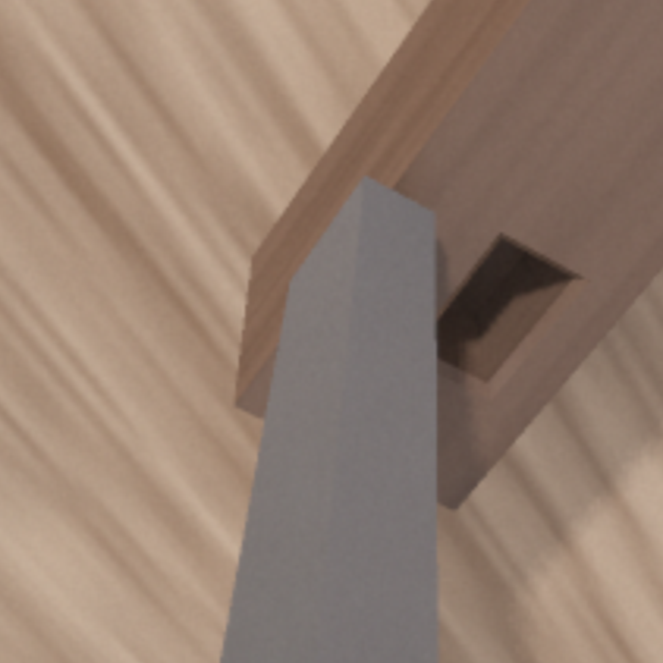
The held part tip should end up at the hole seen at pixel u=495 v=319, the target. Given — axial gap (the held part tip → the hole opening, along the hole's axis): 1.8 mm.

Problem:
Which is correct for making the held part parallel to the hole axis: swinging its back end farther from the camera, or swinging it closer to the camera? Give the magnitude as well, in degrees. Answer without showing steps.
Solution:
1 degree closer

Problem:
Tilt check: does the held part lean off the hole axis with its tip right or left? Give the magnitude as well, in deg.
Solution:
5 degrees right

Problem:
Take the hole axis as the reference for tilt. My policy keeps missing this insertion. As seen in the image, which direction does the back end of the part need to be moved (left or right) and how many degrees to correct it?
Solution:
Right, 5 degrees

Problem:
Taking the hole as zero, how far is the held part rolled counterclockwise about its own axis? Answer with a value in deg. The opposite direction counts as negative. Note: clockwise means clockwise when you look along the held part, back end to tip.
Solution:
+2

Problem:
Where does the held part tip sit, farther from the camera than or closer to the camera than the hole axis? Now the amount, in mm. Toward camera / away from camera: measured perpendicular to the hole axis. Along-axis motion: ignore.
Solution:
13 mm closer

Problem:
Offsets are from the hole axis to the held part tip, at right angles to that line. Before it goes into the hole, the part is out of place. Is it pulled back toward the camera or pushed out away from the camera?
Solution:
Pulled back

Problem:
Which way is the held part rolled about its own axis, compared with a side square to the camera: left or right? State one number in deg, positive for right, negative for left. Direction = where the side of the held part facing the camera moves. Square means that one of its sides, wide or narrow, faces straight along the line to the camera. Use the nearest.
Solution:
+26

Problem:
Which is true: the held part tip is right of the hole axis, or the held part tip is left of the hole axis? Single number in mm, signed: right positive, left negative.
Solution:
-13

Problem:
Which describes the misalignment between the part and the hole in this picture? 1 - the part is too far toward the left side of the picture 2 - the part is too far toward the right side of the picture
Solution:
1

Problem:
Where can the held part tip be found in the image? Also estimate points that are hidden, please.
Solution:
[361, 242]

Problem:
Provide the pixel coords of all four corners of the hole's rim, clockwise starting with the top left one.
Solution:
[502, 243], [576, 283], [488, 390], [416, 353]

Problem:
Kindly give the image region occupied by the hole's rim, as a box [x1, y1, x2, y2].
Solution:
[416, 243, 576, 390]

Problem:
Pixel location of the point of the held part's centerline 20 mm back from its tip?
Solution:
[349, 372]

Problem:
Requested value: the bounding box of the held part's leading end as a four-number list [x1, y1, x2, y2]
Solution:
[303, 181, 422, 300]

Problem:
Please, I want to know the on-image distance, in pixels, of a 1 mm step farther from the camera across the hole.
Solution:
7.5

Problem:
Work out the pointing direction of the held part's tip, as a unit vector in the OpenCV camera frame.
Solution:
[0.05, -0.41, 0.91]

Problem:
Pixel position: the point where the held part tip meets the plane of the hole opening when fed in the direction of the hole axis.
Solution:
[361, 233]

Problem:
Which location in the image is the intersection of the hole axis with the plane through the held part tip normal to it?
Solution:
[497, 329]

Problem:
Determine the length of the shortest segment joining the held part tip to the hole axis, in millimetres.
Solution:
18
